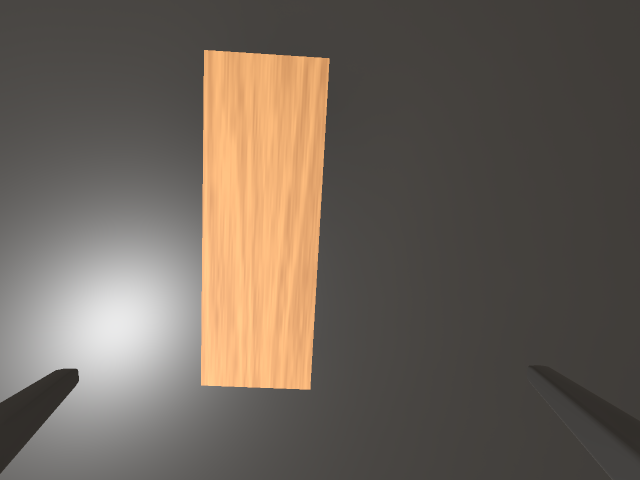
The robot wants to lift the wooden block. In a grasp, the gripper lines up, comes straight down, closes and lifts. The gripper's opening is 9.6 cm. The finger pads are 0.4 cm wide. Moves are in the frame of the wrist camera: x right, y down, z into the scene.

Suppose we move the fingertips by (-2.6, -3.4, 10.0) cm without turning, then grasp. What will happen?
It's held firmly, and lifts cleanly.

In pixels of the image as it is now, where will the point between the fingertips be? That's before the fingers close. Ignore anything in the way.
(252, 228)

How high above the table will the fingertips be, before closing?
2.5 cm

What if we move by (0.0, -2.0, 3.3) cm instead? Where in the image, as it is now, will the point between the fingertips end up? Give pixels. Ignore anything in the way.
(309, 271)

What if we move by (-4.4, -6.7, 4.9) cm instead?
(171, 119)

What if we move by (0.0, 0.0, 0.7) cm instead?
(306, 365)

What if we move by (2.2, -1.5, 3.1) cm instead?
(387, 288)
